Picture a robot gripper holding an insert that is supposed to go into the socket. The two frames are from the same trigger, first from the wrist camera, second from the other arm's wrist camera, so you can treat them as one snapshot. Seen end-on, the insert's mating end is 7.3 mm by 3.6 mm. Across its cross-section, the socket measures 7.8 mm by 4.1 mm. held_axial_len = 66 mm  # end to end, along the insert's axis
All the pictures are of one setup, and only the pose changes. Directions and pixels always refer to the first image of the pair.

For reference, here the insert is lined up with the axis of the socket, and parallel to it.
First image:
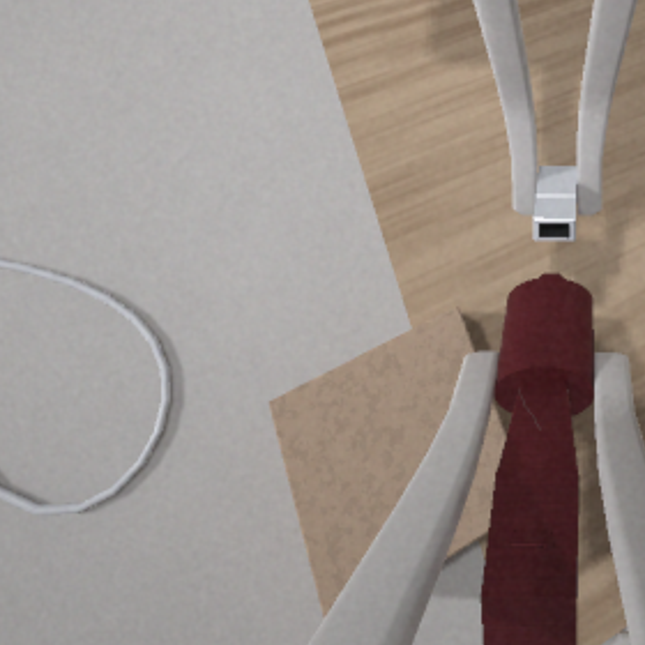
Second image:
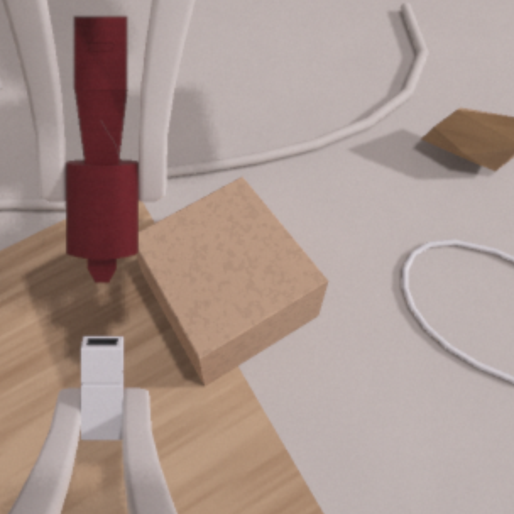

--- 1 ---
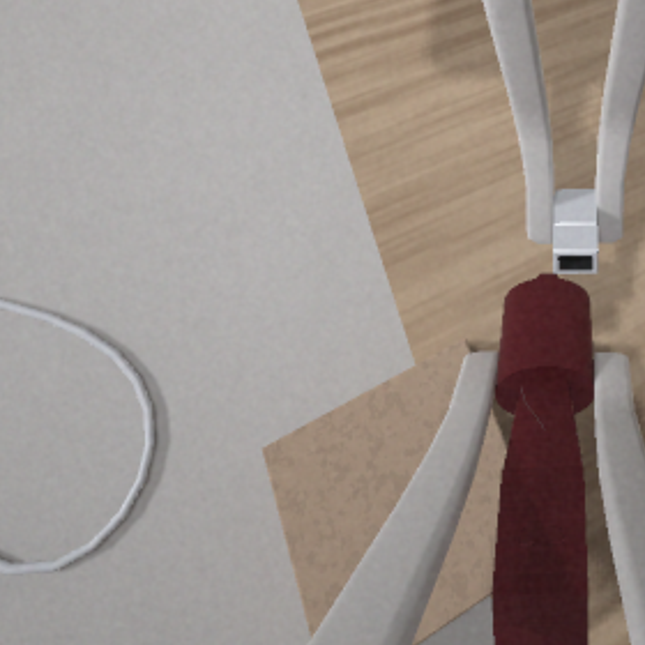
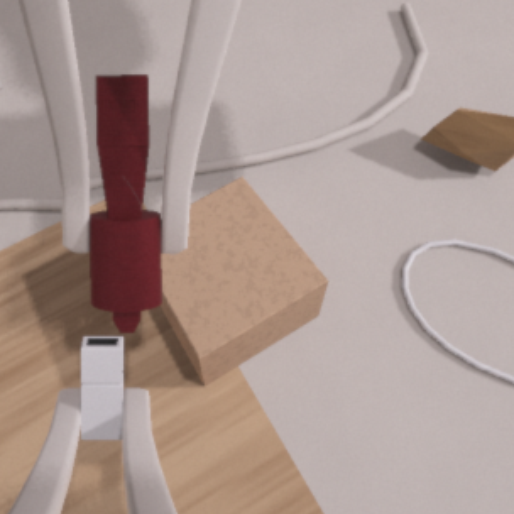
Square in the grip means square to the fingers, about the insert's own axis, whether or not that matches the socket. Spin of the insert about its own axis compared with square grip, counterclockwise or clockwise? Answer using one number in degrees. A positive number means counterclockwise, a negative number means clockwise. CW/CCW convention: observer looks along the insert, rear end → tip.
0

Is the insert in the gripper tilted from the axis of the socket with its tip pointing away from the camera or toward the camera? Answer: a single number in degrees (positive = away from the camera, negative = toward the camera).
0

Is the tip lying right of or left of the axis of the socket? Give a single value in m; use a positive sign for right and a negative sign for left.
-0.006

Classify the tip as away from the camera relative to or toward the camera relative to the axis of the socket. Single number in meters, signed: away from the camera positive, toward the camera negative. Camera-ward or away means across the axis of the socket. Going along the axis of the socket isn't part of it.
0.002
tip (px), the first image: (547, 276)

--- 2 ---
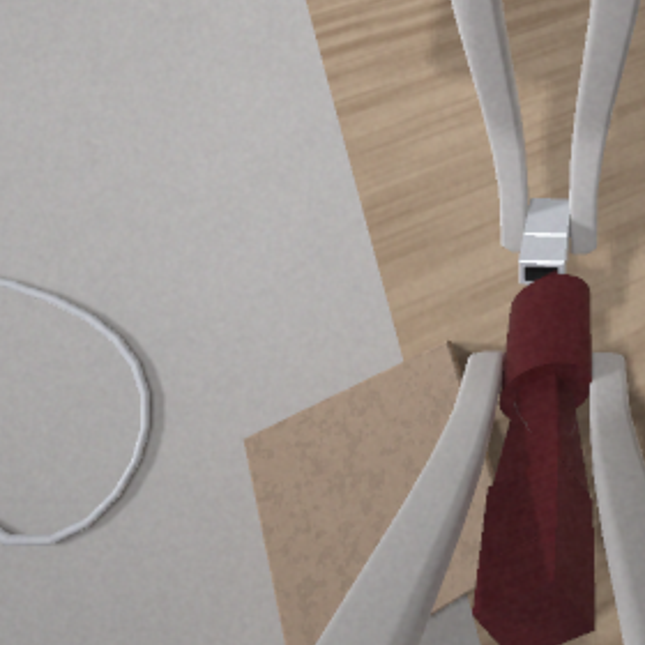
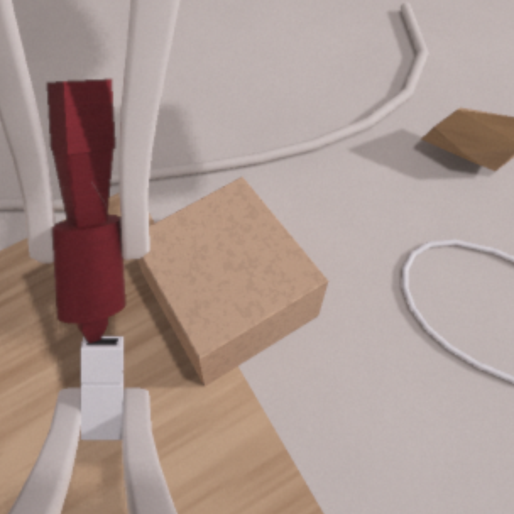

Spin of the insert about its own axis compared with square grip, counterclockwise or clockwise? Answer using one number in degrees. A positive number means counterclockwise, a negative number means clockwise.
30

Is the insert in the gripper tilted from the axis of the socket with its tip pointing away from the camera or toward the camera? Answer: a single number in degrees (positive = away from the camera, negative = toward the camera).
1

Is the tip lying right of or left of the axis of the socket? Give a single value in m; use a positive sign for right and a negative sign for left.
0.002

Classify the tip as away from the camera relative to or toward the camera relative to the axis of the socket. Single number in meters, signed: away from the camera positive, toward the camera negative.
0.000
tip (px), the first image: (551, 276)

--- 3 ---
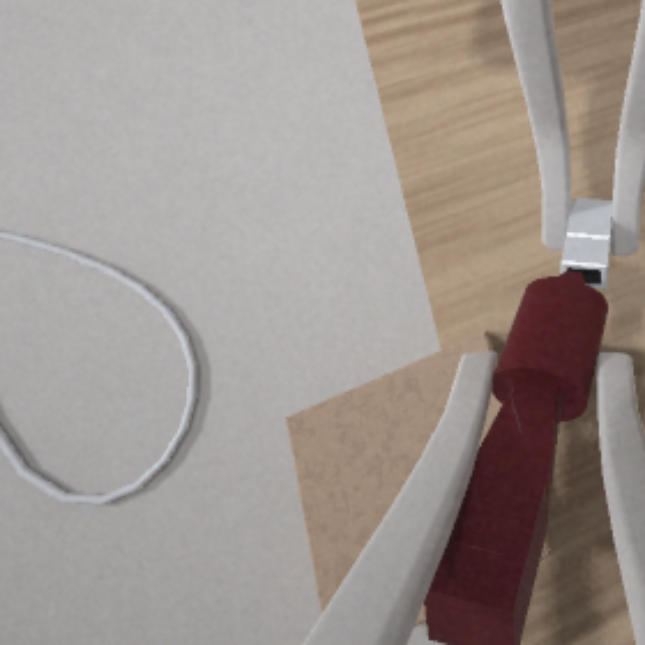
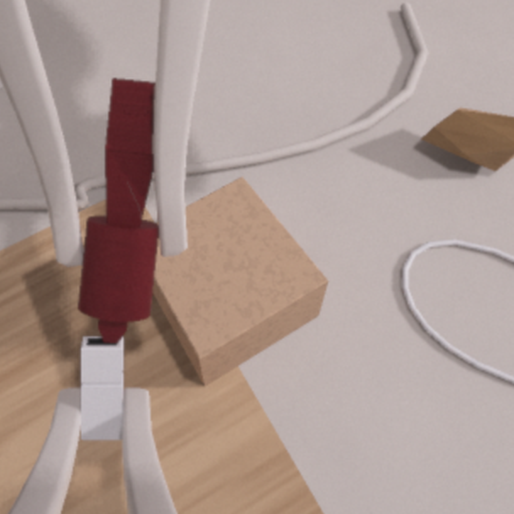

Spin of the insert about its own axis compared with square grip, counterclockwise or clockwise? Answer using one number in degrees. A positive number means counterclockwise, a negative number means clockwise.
0

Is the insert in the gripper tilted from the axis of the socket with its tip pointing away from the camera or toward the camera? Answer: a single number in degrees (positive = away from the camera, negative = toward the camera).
-2

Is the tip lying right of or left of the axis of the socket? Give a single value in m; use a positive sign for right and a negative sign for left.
-0.002

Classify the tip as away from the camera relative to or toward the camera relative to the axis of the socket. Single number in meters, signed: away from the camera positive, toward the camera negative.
0.000
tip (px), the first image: (574, 274)
